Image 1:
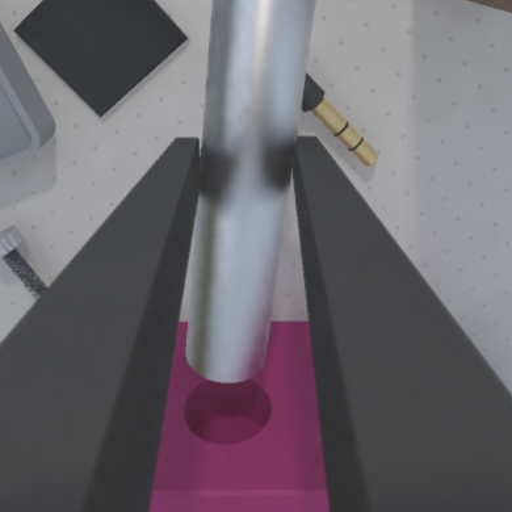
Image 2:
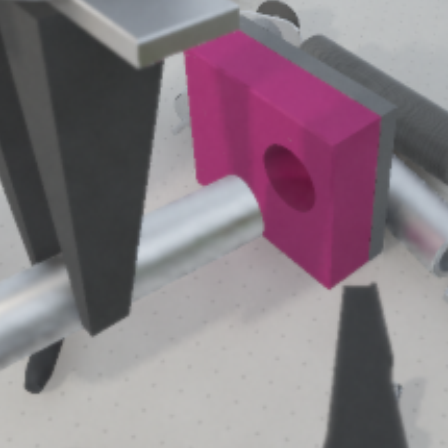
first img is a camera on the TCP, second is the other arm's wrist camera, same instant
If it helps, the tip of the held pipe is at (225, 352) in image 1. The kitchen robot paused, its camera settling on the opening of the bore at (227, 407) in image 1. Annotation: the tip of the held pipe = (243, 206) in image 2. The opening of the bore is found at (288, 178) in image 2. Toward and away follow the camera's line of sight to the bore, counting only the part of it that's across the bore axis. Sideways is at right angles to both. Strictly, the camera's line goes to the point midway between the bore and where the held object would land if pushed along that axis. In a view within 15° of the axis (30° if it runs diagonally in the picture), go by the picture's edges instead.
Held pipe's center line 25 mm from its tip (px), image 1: (233, 284)
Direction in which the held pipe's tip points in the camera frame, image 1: [-0.11, 0.93, 0.36]

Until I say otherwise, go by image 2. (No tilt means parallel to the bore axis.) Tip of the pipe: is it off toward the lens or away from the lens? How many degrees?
Toward the lens, 4°

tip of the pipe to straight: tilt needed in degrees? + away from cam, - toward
+4°
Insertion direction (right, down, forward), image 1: [0.01, 0.94, 0.35]
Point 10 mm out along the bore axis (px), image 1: (226, 382)
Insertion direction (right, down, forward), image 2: [0.75, -0.42, 0.51]
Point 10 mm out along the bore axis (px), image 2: (268, 191)
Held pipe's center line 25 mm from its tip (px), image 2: (182, 236)

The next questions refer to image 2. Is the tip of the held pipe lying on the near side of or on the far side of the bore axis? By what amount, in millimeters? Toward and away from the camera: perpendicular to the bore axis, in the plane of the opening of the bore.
0.1 mm to the far side
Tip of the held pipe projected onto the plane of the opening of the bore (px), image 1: (227, 407)
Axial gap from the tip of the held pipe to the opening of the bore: 21.6 mm
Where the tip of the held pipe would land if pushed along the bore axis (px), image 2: (288, 178)
